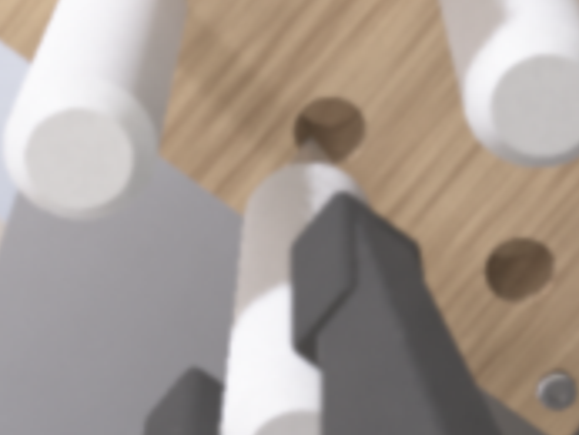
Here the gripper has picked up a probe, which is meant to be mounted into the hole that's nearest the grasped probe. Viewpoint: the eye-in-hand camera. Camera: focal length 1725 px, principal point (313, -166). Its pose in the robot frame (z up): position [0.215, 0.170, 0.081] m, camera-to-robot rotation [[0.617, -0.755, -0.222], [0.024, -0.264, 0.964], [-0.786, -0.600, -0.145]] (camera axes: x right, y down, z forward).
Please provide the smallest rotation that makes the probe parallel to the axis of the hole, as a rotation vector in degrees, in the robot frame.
[-1, 0, 2]
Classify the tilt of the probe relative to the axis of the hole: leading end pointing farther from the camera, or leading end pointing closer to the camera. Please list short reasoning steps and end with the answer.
If it were straight, the probe would be seen about 23° from end-on
It's seen about 25° from end-on
Its tail end leans 25 - 23 = 2° farther from the camera, so its leading end points closer to the camera
Answer: Closer
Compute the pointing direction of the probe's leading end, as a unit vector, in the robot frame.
[-0.01, 1.00, 0.01]
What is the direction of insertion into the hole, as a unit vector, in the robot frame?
[-0.05, 1.00, 0.00]
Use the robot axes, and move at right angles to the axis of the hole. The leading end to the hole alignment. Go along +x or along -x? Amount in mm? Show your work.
Move right ≈ 2.2 mm, along [0.63, 0.03, -0.77]
Move farther from the camera ≈ -0.5 mm, along [-0.77, -0.04, -0.63]
x: 2.2 × 0.63 + -0.5 × -0.77 = 1.8 mm
Answer: +x, 1.8 mm
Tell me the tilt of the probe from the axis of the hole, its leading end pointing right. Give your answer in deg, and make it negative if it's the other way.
1
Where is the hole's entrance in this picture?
(330, 131)
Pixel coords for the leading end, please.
(310, 142)
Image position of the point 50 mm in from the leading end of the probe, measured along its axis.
(304, 393)
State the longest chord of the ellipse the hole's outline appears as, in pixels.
74 px
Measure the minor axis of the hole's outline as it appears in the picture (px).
69 px
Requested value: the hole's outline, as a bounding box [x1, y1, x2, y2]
[293, 96, 367, 165]
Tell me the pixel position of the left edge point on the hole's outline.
(293, 132)
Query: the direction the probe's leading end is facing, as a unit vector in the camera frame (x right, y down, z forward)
[0.01, -0.26, 0.96]
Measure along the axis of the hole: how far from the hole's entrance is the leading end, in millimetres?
1.8 mm
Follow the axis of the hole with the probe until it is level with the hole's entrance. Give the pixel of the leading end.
(310, 135)
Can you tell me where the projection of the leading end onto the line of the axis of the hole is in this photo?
(330, 137)
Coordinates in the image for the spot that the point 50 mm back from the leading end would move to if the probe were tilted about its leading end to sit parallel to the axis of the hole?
(312, 375)
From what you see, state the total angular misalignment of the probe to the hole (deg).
2 degrees
